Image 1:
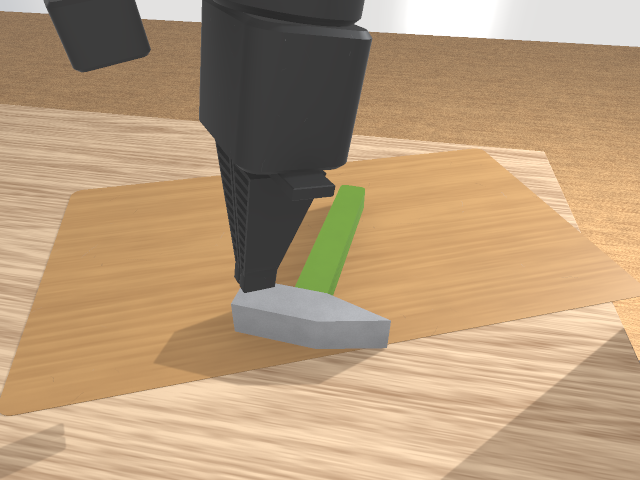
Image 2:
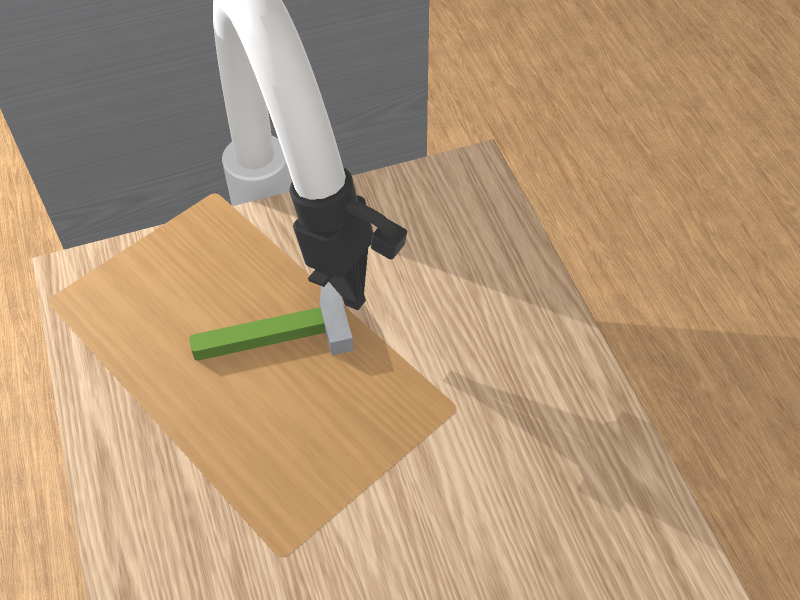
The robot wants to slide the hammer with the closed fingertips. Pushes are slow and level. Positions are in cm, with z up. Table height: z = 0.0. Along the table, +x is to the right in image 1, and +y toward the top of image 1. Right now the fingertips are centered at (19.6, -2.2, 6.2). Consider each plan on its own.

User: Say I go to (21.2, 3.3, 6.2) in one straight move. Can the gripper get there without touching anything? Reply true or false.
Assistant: true

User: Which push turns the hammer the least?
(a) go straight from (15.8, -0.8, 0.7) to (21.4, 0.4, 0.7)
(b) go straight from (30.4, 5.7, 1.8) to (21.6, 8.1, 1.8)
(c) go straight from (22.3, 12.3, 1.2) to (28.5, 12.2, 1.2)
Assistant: (a)

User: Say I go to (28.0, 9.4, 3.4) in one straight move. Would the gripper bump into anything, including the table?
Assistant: No.
